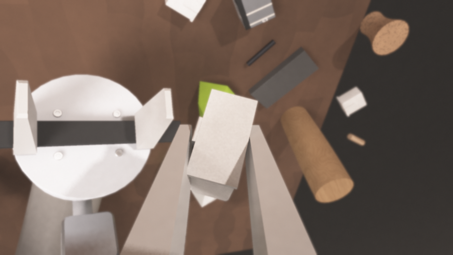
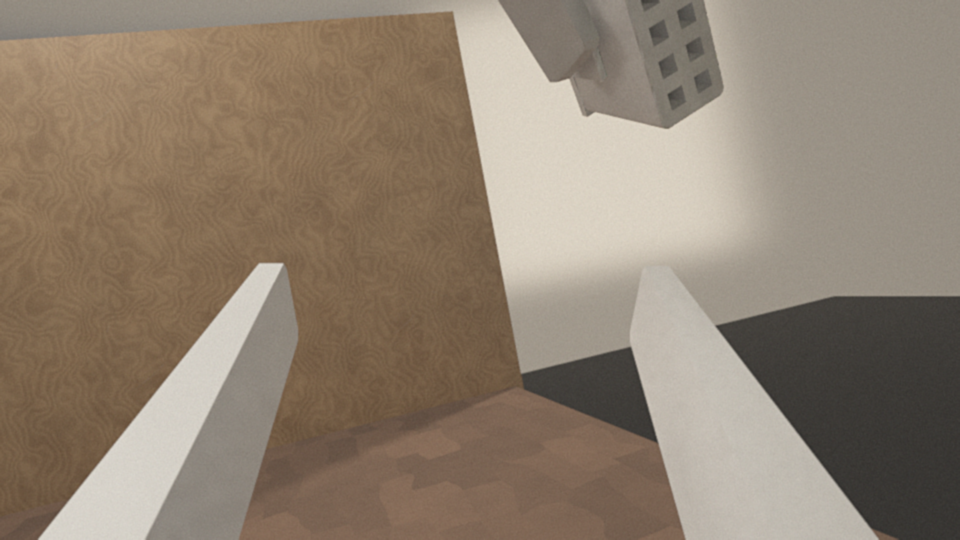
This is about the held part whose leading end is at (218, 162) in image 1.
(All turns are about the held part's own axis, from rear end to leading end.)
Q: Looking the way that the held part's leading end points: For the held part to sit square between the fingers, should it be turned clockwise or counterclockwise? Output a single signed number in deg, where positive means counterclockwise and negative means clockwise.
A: +14.2

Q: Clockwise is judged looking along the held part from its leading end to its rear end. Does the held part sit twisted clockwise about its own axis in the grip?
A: no

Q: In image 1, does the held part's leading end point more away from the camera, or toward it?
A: away

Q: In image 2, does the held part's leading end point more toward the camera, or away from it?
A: toward
